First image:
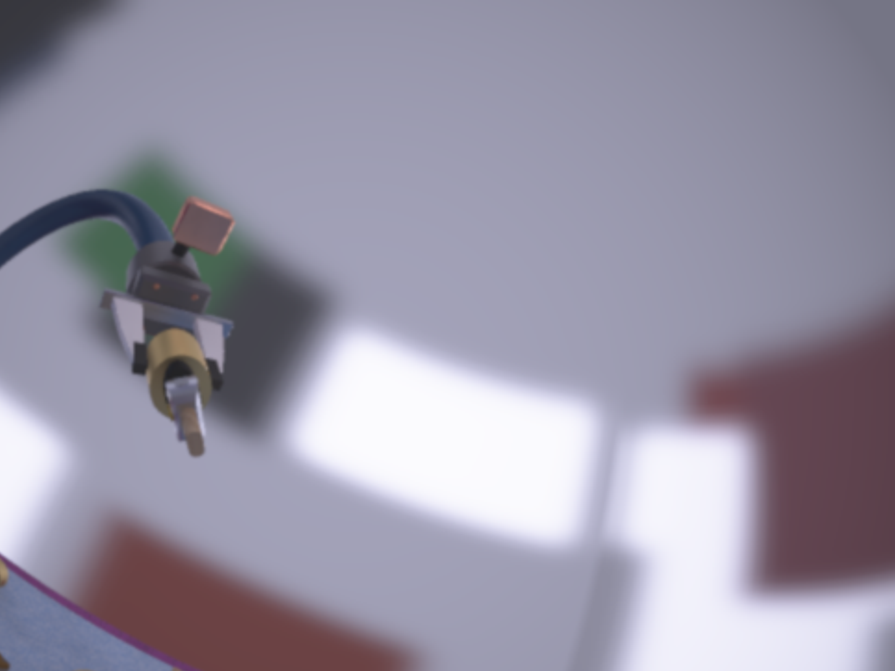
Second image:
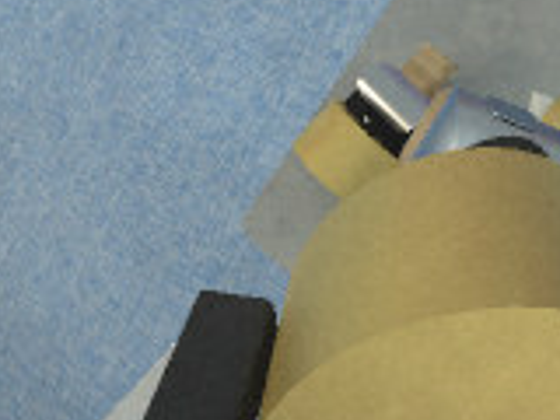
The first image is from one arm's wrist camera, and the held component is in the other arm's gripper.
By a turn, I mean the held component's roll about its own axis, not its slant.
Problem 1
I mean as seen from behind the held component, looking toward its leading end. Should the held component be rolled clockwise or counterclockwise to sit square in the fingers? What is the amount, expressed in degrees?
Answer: 26° counterclockwise
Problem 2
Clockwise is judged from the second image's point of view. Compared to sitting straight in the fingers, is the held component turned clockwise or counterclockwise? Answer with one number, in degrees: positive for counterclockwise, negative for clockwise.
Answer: -26
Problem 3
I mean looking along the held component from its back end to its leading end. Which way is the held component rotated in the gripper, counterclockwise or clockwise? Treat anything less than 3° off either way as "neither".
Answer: clockwise
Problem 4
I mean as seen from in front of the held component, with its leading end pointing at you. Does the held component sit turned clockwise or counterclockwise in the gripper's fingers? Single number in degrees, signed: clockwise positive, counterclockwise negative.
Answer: -26
